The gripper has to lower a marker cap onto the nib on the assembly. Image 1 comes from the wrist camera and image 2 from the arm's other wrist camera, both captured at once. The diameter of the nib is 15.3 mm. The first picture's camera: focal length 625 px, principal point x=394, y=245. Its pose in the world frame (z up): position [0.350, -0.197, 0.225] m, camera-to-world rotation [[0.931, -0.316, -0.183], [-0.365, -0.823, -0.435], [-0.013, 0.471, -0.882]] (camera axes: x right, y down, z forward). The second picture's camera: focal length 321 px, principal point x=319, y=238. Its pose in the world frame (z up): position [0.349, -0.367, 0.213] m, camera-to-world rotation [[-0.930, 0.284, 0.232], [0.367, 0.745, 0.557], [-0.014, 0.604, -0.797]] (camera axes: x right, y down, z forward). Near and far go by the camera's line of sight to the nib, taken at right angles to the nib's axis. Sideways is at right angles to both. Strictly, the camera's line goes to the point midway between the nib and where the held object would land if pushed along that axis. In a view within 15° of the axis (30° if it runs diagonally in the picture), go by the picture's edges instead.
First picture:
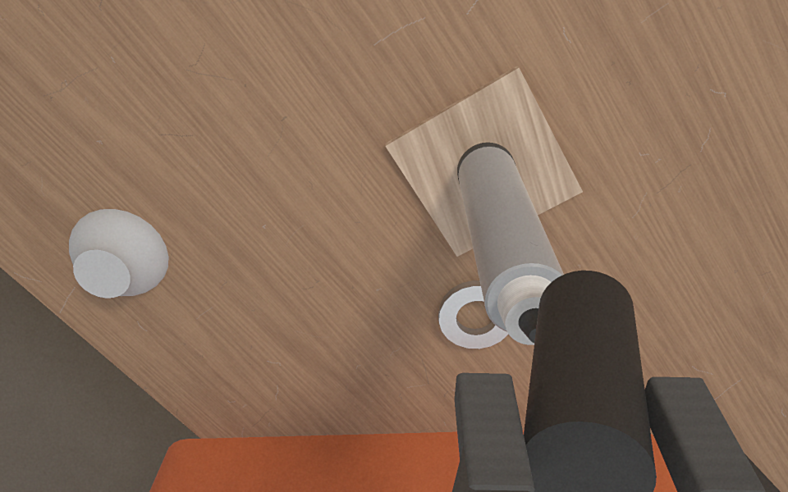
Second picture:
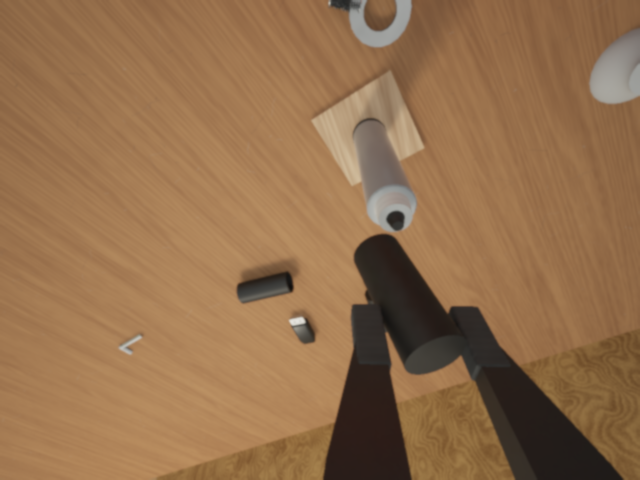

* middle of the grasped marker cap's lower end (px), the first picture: x=585, y=309
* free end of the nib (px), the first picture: x=539, y=335
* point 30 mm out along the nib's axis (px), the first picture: x=569, y=432
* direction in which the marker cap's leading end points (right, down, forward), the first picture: [0.26, -0.43, 0.86]
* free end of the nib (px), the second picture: x=398, y=226
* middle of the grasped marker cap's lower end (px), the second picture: x=376, y=252
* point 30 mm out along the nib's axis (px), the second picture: x=414, y=280
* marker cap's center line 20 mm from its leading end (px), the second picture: x=396, y=288
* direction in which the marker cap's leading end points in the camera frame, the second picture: [-0.24, -0.61, 0.76]
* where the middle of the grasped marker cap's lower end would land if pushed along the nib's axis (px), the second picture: x=374, y=246
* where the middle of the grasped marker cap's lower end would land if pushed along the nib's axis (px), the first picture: x=580, y=299
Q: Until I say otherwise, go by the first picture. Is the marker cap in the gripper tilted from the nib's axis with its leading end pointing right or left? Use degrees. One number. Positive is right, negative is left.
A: 13
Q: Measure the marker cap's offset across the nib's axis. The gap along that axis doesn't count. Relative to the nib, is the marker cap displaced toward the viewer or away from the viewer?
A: Toward the viewer
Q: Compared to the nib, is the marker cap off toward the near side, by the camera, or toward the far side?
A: Toward the near side, 5.9 mm.
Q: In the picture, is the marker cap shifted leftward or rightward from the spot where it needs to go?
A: It's shifted rightward.
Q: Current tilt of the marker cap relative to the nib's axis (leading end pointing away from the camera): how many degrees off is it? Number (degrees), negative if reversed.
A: 7
